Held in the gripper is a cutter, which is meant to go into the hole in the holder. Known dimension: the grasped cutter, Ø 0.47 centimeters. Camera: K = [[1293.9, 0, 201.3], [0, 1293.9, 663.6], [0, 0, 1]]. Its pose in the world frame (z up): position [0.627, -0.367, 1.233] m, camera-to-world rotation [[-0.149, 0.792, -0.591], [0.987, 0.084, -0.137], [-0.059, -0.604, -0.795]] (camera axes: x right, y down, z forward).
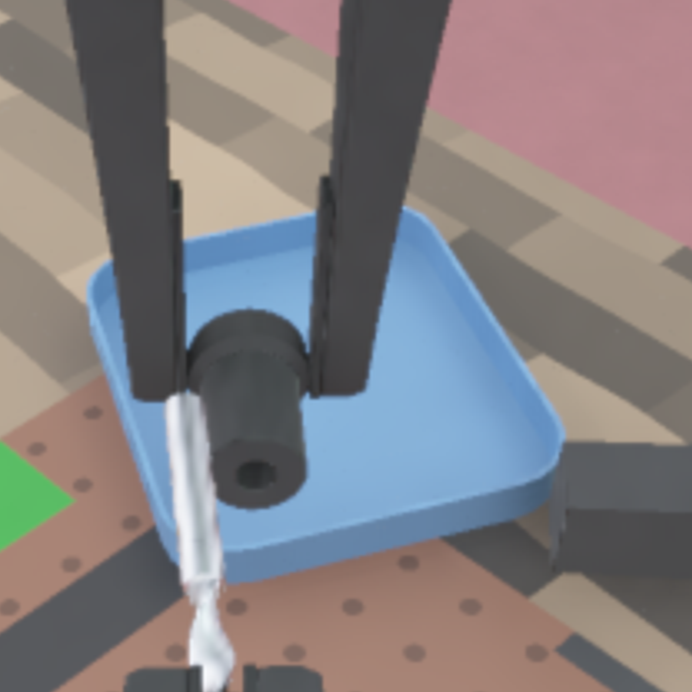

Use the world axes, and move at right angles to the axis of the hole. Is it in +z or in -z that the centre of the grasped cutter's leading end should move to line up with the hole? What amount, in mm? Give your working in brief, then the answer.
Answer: Move right ≈ 8.3 mm, along [-0.18, 0.98, -0.01]
Move away from the camera ≈ 12.9 mm, along [-0.02, -0.01, -1.00]
z: 8.3 × -0.01 + 12.9 × -1.0 = -13.0 mm
Answer: -z, 13.0 mm

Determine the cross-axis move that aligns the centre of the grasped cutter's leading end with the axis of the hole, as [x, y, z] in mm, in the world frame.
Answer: [-1.7, 8.0, -13.0]

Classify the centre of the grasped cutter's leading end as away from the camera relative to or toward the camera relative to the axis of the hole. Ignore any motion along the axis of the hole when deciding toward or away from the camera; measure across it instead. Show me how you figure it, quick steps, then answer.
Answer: Leading end at (184, 404), hole at (255, 476)
Gap along the axis ≈ 0.3 mm
Pushed straight in, it lands at (183, 402)
Its miss has a component of 77.5 px toward the camera
Scale that way ≈ 5.99 px/mm
Offset = 77.5 / 5.99 = 12.9 mm
Answer: Toward

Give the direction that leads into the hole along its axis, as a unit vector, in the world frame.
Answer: [-0.98, -0.18, 0.02]

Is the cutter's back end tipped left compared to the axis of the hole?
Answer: No

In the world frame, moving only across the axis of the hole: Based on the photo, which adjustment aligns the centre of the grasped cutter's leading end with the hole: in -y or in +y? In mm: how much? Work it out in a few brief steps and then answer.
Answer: Move right ≈ 8.3 mm, along [-0.18, 0.98, -0.01]
Move away from the camera ≈ 12.9 mm, along [-0.02, -0.01, -1.00]
y: 8.3 × 0.98 + 12.9 × -0.01 = 8.0 mm
Answer: +y, 8.0 mm

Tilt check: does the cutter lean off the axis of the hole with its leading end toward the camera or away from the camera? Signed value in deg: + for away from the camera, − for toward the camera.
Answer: -5

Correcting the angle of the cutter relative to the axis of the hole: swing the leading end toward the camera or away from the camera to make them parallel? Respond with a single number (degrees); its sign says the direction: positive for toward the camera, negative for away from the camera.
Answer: -5
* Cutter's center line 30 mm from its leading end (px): (207, 614)
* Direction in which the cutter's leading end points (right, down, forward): [-0.09, -0.85, 0.53]
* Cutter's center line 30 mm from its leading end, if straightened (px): (190, 602)
